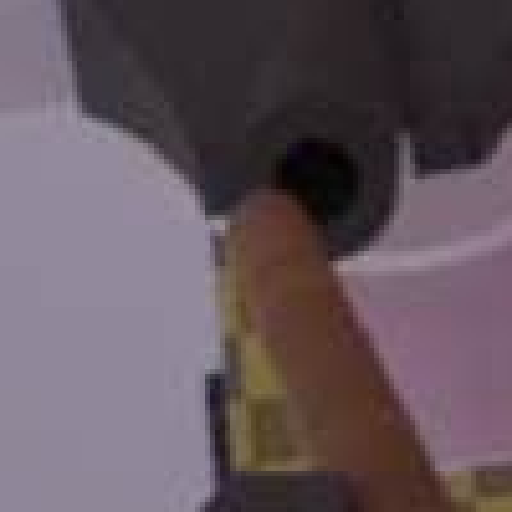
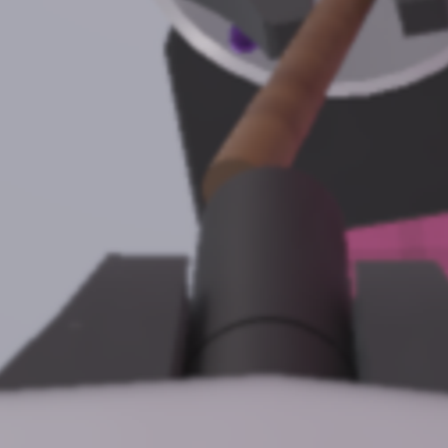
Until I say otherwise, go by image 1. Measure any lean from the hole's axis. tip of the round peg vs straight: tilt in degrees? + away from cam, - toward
+3°
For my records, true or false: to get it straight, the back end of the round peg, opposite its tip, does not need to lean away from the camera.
False
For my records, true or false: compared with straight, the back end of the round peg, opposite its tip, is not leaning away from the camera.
True
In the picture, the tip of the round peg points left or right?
left
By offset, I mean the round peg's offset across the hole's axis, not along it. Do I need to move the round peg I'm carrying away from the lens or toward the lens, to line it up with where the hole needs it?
I need to move it toward the lens.
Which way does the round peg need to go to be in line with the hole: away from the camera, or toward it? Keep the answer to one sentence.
It needs to go toward the camera.
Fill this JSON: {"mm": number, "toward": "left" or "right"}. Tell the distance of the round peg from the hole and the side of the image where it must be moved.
{"mm": 2.4, "toward": "right"}
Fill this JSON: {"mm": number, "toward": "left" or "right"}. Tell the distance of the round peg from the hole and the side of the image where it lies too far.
{"mm": 2.4, "toward": "left"}
